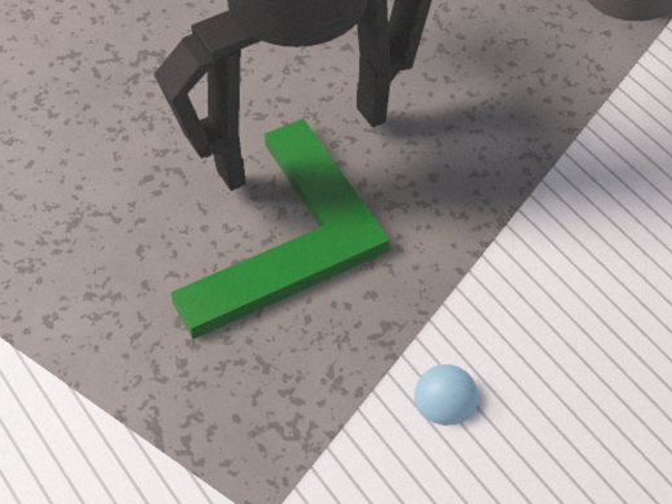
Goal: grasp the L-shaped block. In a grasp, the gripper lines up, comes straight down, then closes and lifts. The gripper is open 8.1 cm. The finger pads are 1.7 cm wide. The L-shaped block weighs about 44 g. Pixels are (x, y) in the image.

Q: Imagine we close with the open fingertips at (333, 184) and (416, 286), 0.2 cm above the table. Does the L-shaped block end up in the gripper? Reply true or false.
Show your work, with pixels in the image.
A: Way in: a finger hits the L-shaped block at (341, 171).
Answer: false
